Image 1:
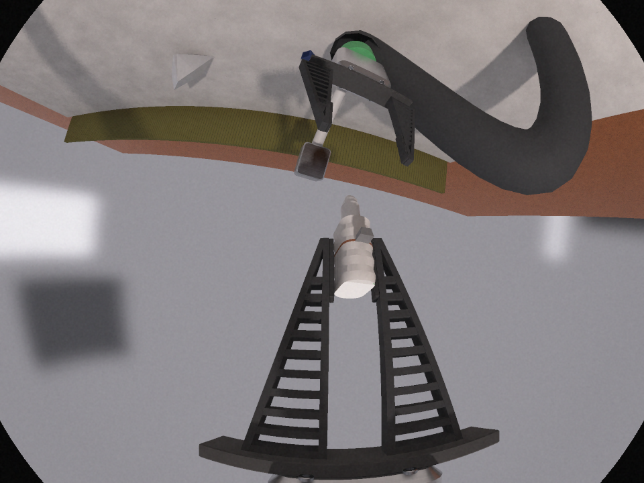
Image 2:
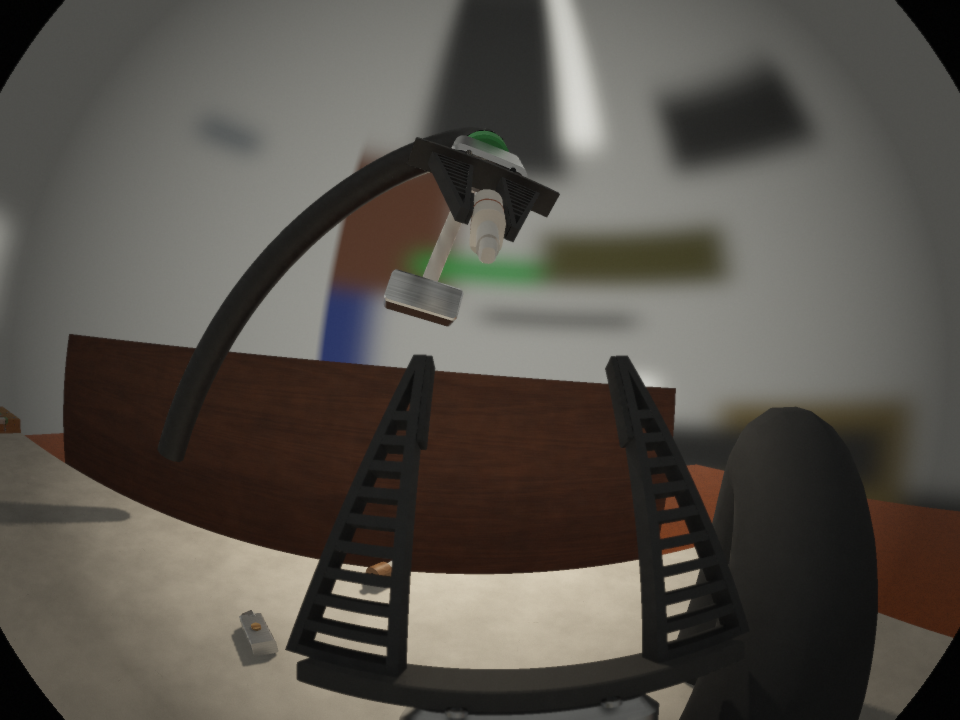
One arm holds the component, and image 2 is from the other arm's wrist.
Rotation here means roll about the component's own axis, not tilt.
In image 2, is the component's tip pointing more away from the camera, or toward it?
Toward
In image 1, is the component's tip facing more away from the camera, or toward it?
Away
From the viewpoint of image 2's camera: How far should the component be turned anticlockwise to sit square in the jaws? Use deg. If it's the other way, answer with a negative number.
-16
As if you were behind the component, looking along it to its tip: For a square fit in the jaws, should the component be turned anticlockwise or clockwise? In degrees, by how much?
16° anticlockwise
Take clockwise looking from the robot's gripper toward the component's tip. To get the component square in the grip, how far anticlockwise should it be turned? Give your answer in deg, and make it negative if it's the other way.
16
